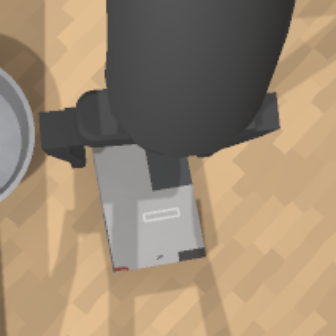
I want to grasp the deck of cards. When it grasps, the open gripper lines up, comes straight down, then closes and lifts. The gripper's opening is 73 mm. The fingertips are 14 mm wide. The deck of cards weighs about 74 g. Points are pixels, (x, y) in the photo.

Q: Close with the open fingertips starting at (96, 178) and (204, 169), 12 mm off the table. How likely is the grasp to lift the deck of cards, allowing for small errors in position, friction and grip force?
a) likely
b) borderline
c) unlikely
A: b
